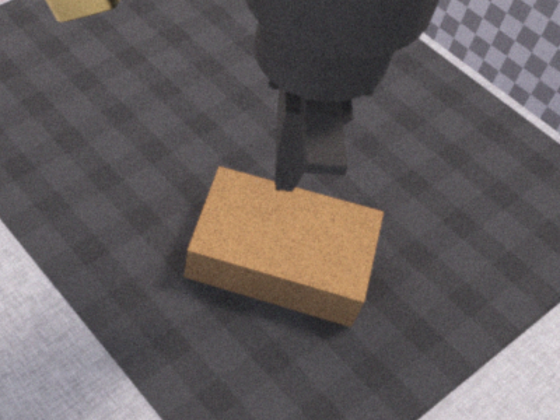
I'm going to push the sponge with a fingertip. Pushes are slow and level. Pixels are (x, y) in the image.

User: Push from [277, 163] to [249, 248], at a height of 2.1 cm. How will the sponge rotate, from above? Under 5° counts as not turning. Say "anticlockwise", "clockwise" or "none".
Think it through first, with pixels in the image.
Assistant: In the image, it goes mostly down.
The center of mass is at [283, 244]. Projected to the push's height, it's at [285, 238].
The push's line passes left of the center of mass.
Pushing down, left of the center of mass, turns it counterclockwise.
Answer: anticlockwise
